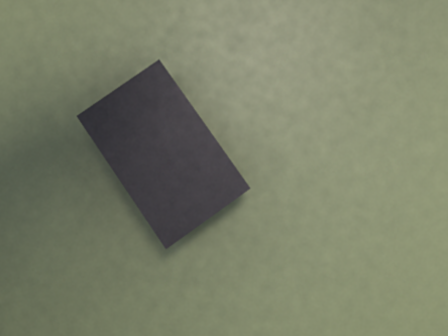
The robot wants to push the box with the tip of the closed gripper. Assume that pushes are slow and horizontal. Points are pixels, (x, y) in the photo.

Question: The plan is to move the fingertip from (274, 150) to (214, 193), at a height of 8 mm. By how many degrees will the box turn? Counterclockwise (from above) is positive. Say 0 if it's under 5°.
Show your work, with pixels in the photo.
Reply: In the photo, it goes mostly left.
The center of mass is at (166, 153).
The push's line passes below the center of mass.
Pushing left, below the center of mass, turns it clockwise.
Answer: -34
